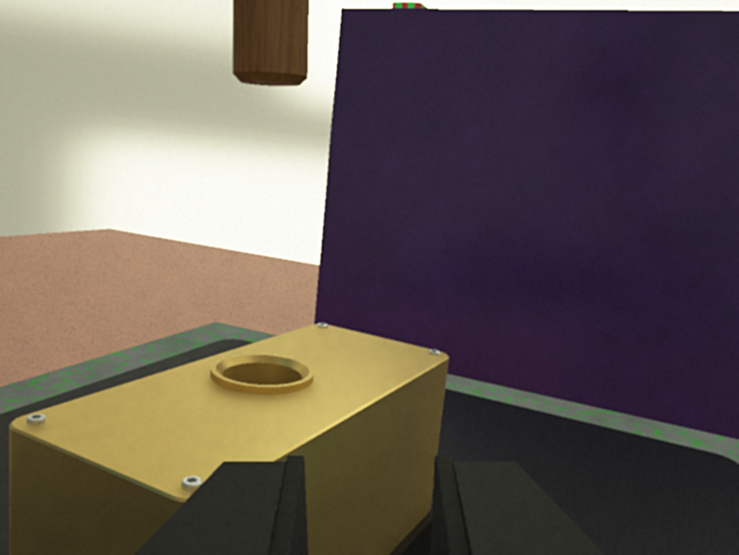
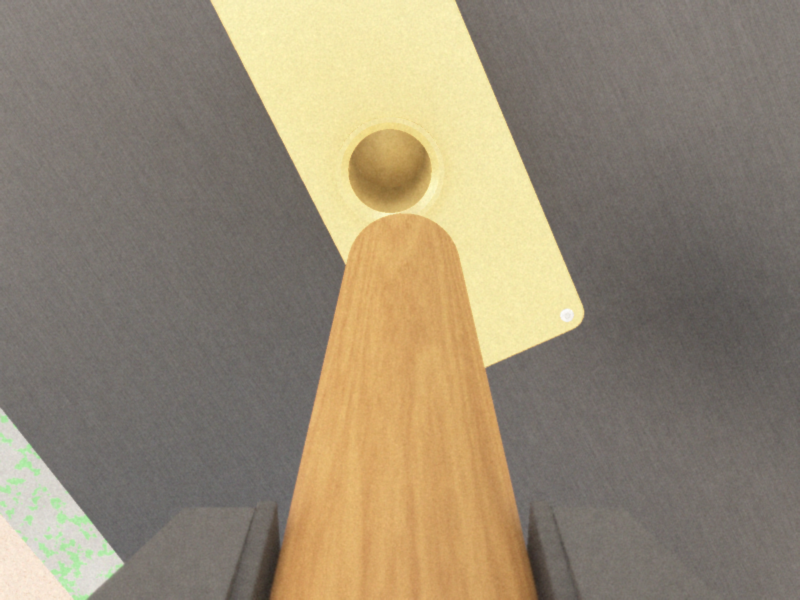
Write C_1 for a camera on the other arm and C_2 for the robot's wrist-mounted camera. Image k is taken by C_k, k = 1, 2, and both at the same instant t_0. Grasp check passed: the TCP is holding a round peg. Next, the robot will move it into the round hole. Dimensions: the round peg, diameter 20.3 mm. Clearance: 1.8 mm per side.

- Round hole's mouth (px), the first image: [263, 368]
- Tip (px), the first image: [270, 83]
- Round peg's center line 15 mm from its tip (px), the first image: [271, 25]
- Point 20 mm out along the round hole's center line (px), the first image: [267, 304]
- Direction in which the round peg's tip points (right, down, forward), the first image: [-0.04, 0.98, 0.19]
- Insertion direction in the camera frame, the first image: [-0.10, 0.98, 0.18]
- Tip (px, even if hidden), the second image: [403, 264]
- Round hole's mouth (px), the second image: [390, 172]
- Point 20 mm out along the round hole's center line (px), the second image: [390, 183]
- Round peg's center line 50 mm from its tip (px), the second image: [403, 394]
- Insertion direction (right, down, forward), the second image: [-0.02, -0.30, 0.95]
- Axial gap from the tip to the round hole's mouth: 82.7 mm
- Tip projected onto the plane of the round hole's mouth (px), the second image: [396, 190]
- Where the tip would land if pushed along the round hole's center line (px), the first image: [250, 372]
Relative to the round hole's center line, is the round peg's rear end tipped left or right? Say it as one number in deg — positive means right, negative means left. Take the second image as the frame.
-1
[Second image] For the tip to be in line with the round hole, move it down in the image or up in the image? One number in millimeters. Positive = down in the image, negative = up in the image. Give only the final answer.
-5.0
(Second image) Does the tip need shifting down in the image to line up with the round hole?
No
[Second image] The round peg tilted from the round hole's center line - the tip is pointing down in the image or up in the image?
Up
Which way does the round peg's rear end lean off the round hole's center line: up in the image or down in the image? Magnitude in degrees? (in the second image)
Down, 3°
